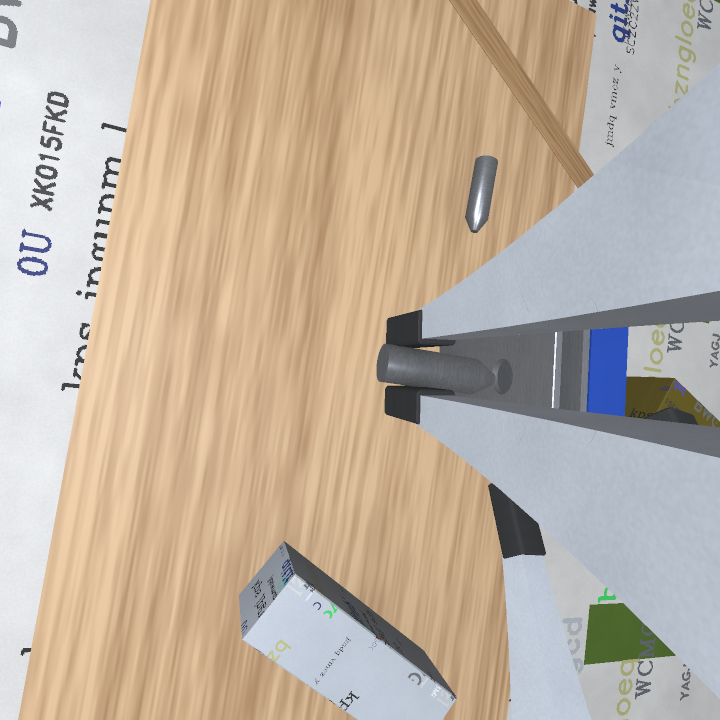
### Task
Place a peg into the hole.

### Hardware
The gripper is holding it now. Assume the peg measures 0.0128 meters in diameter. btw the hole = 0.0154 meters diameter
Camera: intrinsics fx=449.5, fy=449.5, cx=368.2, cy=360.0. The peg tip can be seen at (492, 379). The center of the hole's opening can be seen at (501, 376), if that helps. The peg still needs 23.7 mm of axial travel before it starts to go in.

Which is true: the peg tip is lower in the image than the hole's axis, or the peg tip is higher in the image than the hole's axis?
Lower
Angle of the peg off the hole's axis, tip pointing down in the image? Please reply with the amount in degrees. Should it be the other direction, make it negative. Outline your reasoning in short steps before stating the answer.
Tip at (492, 379)
30 mm back along its center line: (413, 367)
If it were straight, that would be at (414, 375)
The difference has a component of 7.6 px up in the image
At about 2.98 px/mm, that's 7.6 / 2.98 = 2.6 mm
Its back end leans asin(2.6 / 30) = 5° that way, so its tip points down in the image
=> +5
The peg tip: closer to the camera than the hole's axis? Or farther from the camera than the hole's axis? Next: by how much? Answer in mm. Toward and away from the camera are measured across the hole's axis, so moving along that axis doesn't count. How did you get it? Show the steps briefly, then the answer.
Tip at (492, 379), hole at (501, 376)
Gap along the axis ≈ 23.7 mm
Pushed straight in, it lands at (547, 382)
Its miss has a component of 45.4 px closer to the camera
Scale that way ≈ 1.59 px/mm
Offset = 45.4 / 1.59 = 28.6 mm
=> 28.6 mm closer
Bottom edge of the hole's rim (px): (500, 394)
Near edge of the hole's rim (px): (512, 377)
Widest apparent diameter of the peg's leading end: 12 px
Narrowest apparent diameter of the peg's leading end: 6 px
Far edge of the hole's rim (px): (491, 375)
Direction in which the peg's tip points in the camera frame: [0.95, 0.14, 0.27]
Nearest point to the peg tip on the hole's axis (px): (452, 373)
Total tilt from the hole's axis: 5°
